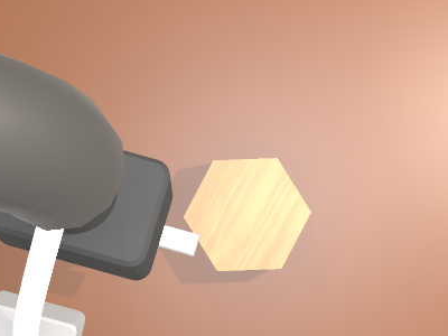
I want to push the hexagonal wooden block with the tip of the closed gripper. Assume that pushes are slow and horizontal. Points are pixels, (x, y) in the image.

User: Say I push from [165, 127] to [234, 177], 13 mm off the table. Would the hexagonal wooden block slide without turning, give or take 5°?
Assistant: No.
